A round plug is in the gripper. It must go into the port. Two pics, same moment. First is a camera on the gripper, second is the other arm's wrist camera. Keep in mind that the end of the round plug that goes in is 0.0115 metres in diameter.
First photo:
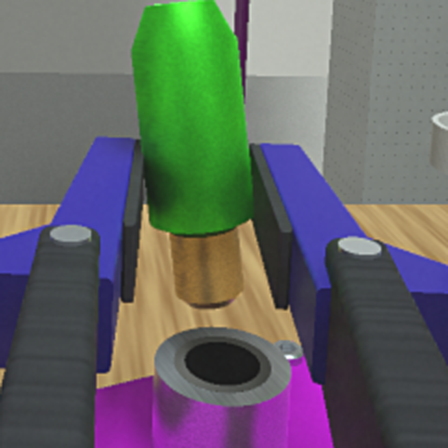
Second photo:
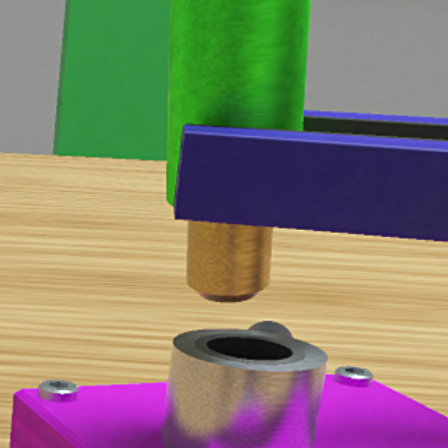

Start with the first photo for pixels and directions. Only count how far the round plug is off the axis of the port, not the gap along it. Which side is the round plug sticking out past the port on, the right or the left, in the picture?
left
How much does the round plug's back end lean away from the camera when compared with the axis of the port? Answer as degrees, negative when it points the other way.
+5
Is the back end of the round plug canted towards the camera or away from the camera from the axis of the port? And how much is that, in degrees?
Away, 5°
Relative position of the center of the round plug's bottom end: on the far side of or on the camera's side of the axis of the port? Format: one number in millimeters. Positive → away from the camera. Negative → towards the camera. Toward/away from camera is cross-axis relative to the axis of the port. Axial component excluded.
+4.2
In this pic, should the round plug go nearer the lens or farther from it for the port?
Nearer
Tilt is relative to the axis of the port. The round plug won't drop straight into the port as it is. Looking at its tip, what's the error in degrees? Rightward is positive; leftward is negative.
+9°
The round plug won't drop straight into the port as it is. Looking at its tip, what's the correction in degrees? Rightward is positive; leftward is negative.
-9°
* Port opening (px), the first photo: (222,362)
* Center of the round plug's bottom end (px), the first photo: (210,299)
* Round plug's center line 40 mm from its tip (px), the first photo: (185,60)
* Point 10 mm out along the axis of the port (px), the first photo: (225,304)
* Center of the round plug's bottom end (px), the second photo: (227,292)
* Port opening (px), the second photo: (249,348)
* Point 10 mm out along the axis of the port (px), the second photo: (259,281)
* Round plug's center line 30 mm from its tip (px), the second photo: (236,78)
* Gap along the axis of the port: 8.5 mm
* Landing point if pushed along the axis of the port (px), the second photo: (219,349)
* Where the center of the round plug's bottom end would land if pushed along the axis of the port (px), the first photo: (208,347)
